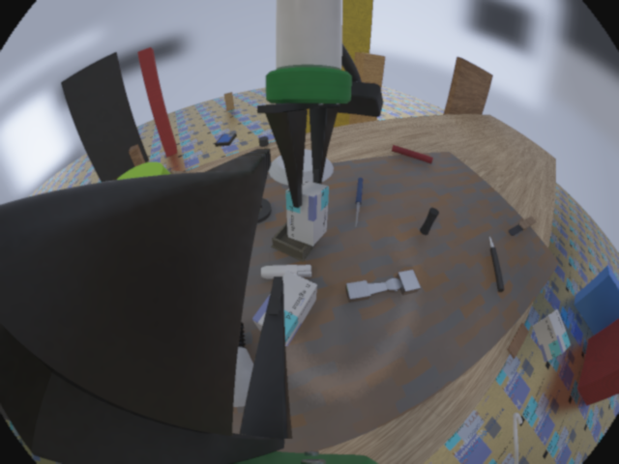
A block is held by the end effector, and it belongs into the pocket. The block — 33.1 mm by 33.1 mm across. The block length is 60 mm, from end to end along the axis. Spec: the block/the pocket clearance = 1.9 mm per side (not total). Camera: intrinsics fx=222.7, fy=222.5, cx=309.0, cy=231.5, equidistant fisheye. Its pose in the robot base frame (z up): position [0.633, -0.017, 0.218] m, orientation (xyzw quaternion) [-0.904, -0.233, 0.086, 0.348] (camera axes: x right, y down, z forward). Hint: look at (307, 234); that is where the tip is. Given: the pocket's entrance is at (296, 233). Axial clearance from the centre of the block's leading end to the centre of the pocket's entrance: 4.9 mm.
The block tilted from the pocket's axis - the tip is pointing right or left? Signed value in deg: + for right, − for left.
-1
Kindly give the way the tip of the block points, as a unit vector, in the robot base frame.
[0.11, -0.20, -0.97]
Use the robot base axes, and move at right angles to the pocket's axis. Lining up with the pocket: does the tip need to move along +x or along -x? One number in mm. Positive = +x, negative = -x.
-15
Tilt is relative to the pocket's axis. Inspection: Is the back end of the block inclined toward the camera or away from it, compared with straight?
The back end is inclined 13° away from the camera.
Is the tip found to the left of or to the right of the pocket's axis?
Right
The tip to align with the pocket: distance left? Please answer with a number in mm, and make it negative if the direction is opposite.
14
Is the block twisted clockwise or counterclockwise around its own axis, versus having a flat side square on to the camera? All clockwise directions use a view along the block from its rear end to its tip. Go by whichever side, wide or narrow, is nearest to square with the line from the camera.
Clockwise
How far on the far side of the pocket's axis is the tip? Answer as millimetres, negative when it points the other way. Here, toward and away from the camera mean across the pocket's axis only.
-7
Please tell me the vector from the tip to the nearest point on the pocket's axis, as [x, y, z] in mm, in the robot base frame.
[-15.3, -1.4, 0.0]
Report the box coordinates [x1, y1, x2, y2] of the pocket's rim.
[275, 218, 316, 249]
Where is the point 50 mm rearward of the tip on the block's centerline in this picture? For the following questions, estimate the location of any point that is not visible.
(307, 196)
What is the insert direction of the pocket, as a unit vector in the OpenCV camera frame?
[-0.01, 0.67, 0.74]
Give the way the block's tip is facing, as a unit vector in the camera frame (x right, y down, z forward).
[-0.01, 0.82, 0.57]
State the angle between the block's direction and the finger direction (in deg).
0°
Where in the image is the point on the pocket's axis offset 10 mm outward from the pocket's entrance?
(295, 227)
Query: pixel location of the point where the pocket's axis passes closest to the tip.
(295, 230)
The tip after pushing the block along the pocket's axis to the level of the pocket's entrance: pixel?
(307, 237)
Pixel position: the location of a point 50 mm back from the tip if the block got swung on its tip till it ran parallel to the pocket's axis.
(307, 202)
